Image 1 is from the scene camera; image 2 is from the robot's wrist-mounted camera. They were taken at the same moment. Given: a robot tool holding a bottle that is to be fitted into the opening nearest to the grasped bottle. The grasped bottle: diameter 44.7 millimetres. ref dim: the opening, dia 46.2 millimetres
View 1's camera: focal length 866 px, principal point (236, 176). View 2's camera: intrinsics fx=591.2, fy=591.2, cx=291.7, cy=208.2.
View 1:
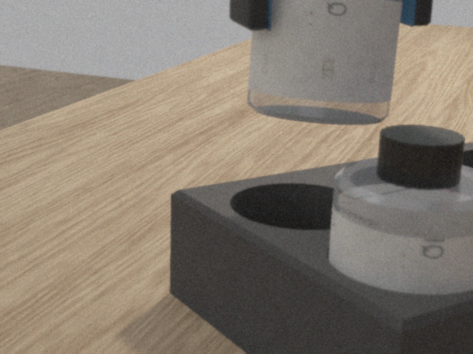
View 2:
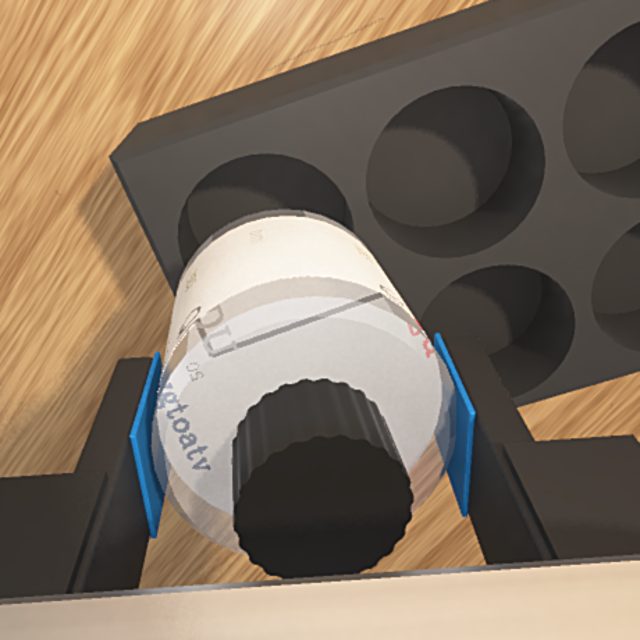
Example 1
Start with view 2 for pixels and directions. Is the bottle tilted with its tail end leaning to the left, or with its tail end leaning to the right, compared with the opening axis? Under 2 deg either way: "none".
Right
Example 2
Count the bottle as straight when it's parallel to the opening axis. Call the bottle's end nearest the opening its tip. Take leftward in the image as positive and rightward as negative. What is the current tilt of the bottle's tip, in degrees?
3.8°
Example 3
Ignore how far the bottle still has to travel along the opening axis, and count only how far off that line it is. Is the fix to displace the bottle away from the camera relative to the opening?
No
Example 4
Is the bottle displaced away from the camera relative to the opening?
Yes
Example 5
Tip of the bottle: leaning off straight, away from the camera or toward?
Away
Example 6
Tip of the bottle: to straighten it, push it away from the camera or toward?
Toward
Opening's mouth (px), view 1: (300, 204)
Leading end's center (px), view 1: (316, 114)
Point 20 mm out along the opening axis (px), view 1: (303, 145)
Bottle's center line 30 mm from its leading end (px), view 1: (326, 17)
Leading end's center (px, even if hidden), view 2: (281, 306)
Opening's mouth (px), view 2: (266, 238)
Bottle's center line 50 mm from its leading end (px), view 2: (315, 469)
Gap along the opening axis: 30.8 mm
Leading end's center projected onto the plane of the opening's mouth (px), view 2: (277, 246)
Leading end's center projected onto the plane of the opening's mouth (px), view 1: (311, 206)
